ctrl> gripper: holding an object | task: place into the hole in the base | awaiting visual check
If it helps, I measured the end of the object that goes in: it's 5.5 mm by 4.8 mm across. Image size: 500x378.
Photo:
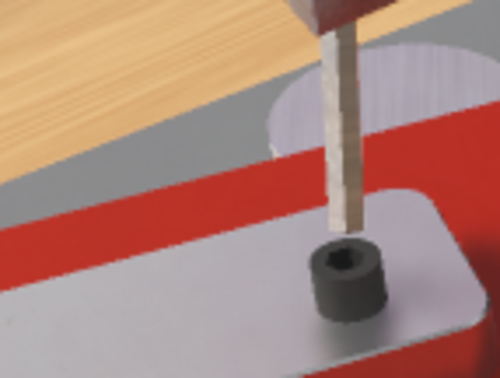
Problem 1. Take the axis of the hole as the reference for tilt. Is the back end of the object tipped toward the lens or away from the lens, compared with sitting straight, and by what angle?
Away from the lens, 15°
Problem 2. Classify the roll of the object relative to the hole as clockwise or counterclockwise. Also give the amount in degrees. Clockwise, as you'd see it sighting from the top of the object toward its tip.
Can't tell exactly from this view: probably between 14 deg clockwise and 23 deg counterclockwise. I'd look again from closer, or from another side.
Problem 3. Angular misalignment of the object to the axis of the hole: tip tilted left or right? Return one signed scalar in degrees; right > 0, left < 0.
-6
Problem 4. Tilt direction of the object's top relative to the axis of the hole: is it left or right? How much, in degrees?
Right, 6 deg
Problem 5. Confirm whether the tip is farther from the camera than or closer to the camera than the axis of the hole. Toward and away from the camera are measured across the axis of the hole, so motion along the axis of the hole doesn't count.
Closer
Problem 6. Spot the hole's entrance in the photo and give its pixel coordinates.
[345, 259]
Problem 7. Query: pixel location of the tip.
[347, 228]
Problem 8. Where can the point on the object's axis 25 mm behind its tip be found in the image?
[339, 60]
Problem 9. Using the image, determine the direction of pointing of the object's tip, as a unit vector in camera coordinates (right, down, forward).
[-0.03, 0.94, 0.35]
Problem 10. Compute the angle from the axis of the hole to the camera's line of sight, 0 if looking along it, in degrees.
55 deg
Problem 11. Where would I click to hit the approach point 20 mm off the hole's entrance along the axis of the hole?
[326, 143]
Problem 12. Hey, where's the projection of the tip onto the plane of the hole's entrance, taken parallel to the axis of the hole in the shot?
[353, 267]
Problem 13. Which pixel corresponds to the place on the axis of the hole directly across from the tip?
[338, 220]
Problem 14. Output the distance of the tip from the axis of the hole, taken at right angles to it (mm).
2.7 mm
